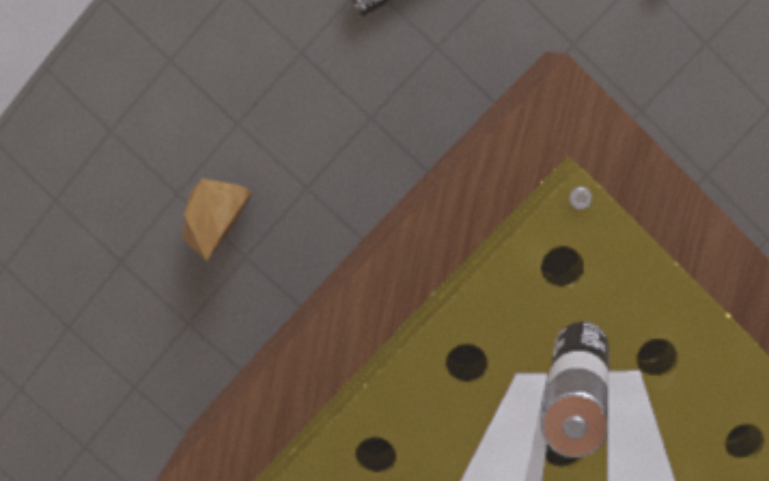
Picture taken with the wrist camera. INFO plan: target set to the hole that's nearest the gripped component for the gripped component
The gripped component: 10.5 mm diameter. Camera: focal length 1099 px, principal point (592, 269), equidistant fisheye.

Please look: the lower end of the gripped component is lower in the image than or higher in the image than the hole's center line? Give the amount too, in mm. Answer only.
Lower, 0.8 mm

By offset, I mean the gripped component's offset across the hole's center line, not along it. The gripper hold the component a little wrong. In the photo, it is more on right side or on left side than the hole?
Left side
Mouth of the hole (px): (562, 267)
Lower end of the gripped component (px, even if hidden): (581, 348)
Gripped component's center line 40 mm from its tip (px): (575, 417)
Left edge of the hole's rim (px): (540, 268)
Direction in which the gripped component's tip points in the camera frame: [0.01, -0.20, 0.98]
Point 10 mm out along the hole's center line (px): (566, 275)

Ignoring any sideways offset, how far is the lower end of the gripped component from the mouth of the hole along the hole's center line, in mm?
Hard to tell from nearly end-on: roughly 55 to 83 mm. A look from the side would settle it.
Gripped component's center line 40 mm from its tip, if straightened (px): (611, 418)
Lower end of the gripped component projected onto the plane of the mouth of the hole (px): (549, 271)
